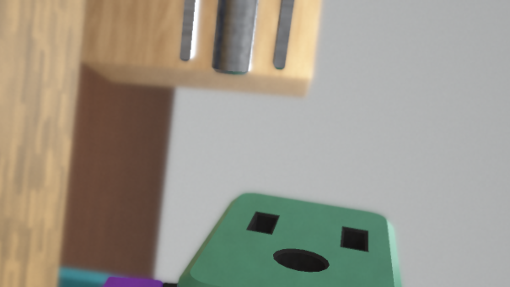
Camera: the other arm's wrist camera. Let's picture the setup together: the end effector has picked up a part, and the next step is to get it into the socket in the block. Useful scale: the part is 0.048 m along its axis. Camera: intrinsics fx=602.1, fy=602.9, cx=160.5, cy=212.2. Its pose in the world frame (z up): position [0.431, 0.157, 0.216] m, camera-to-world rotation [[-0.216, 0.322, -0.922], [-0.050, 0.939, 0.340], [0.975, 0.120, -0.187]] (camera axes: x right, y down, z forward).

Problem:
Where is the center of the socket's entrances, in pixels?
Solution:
[305, 243]
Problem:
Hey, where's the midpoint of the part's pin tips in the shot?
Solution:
[231, 67]
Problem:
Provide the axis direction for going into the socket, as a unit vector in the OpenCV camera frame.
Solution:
[-0.07, 0.94, 0.34]
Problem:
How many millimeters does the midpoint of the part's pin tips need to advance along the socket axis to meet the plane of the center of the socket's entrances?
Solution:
21.4 mm
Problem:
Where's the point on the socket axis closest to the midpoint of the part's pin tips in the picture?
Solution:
[332, 81]
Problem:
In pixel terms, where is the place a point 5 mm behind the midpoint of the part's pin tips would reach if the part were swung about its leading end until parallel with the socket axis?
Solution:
[235, 27]
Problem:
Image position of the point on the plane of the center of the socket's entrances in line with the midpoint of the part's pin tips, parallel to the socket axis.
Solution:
[214, 219]
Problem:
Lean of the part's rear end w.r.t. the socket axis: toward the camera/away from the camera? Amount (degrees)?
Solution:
0°
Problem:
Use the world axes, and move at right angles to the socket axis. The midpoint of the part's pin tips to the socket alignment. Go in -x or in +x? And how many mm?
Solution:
+x, 3.8 mm
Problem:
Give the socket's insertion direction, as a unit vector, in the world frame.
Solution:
[0.00, 1.00, -0.02]
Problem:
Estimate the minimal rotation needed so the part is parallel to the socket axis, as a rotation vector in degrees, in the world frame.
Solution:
[0, 0, 0]
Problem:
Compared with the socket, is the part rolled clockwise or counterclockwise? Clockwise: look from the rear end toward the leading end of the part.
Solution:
counterclockwise
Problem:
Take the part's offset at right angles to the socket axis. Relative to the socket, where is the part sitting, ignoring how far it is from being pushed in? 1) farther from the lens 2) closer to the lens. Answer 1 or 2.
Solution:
1
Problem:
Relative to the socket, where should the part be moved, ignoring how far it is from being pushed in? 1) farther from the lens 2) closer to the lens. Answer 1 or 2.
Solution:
2
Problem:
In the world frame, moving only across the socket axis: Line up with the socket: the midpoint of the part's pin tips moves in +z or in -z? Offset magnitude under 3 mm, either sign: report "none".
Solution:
+z
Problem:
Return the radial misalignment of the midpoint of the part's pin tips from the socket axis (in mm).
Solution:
13.3 mm
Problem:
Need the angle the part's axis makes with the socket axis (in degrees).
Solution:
0°
